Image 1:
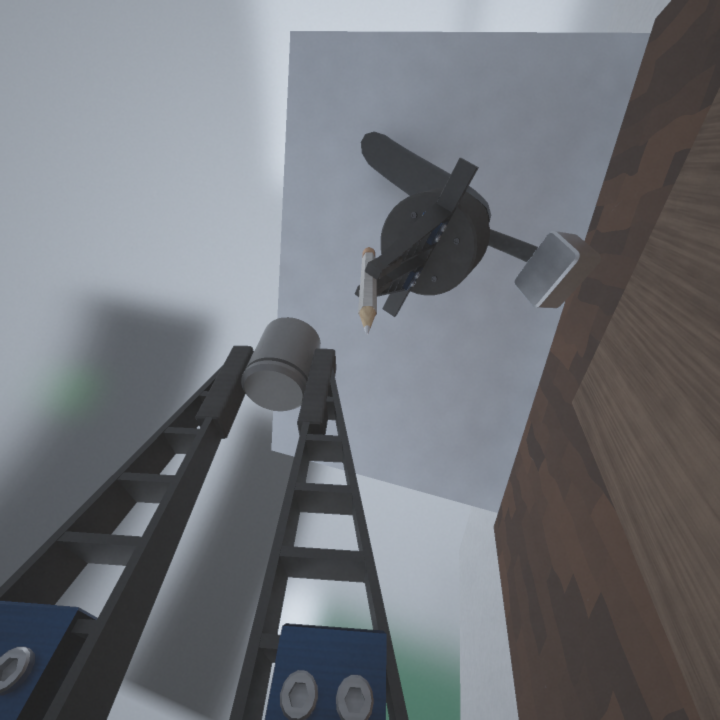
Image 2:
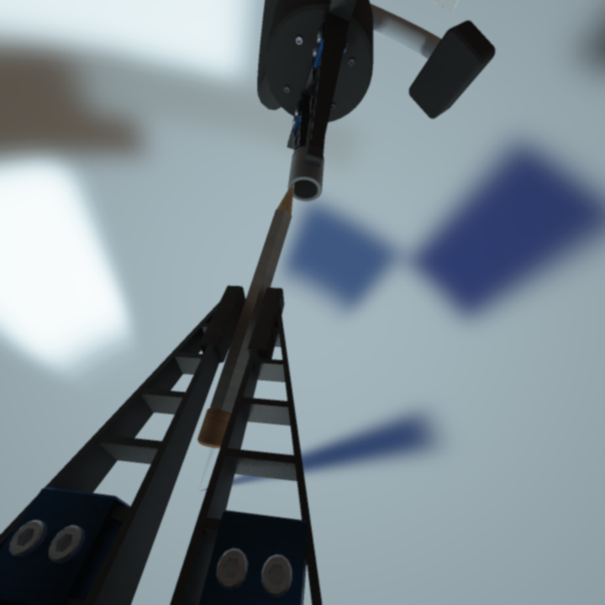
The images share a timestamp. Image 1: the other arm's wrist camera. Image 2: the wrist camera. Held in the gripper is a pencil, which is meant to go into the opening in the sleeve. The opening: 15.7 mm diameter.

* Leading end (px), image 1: [367, 333]
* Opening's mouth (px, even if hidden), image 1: [292, 340]
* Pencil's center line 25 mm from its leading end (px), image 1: [367, 308]
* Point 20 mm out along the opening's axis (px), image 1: [303, 310]
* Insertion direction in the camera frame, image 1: [-0.08, 0.65, -0.76]
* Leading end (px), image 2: [293, 182]
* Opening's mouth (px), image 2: [304, 190]
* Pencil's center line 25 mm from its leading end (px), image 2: [280, 224]
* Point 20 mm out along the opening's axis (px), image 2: [301, 216]
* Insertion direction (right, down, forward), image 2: [0.09, -0.92, 0.38]
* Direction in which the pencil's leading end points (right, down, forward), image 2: [0.23, -0.90, 0.36]
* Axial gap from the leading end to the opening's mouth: 22.1 mm
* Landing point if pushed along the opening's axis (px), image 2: [297, 149]
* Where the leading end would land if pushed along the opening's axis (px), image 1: [363, 368]
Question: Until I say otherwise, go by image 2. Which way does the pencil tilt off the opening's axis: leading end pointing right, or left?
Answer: Right
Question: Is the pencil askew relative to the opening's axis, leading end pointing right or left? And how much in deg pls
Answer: Right, 8.3 degrees
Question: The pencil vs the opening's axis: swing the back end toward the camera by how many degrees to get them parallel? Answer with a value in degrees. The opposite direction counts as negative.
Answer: +1.3
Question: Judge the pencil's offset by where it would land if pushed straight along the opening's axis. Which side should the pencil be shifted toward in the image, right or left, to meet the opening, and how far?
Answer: Right, 6.6 mm
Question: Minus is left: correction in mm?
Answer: 6.6 mm
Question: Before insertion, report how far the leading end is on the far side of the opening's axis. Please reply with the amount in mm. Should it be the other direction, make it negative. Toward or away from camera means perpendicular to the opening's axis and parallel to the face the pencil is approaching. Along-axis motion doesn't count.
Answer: -27.8
